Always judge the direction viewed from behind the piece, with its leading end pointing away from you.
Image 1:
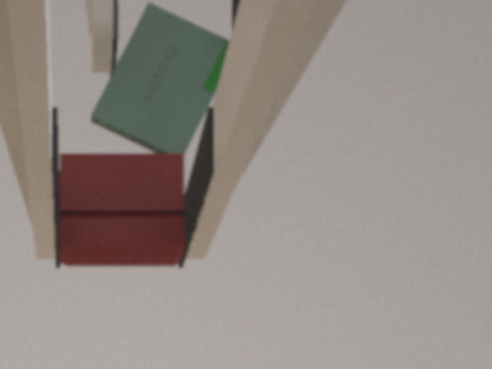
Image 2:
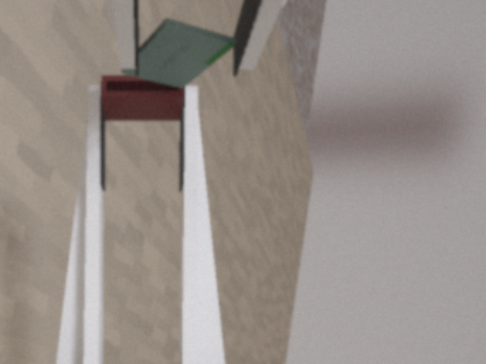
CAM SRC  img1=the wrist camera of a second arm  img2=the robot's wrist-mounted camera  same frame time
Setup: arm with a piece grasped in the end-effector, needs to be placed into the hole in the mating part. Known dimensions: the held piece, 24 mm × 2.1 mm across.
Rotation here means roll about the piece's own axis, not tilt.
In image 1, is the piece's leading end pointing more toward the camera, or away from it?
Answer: Toward
